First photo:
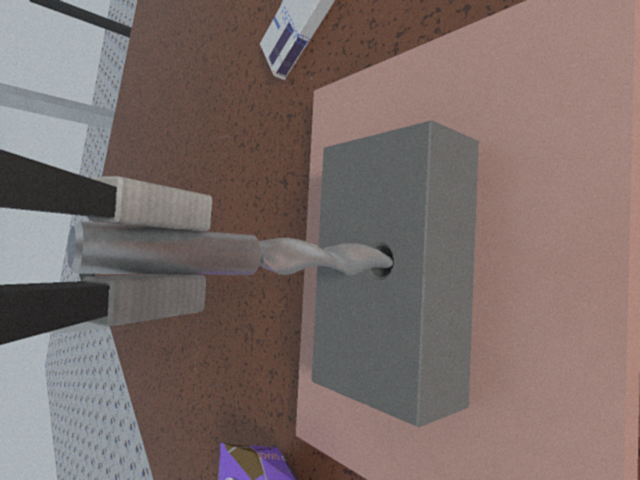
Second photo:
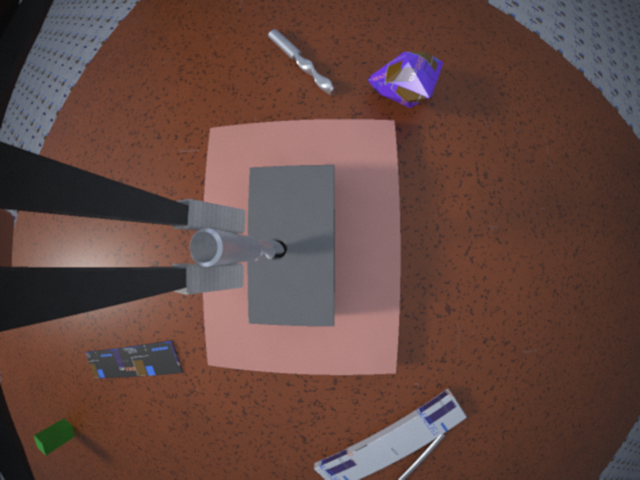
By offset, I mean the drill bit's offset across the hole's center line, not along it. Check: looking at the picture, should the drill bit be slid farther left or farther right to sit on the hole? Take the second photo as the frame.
Farther right

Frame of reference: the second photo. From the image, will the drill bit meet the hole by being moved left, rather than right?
No

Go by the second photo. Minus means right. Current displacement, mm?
1.0 mm
